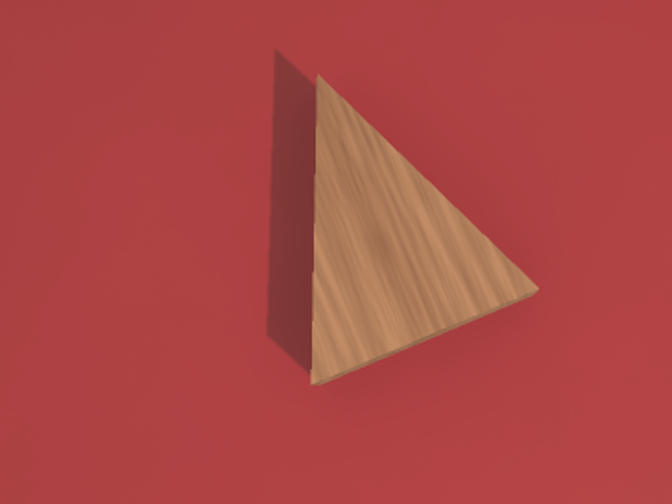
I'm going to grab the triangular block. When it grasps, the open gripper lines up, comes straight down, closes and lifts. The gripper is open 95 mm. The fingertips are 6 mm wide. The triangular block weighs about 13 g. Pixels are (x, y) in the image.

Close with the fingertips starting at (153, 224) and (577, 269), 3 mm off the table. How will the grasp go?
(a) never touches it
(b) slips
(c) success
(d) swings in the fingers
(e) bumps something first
c
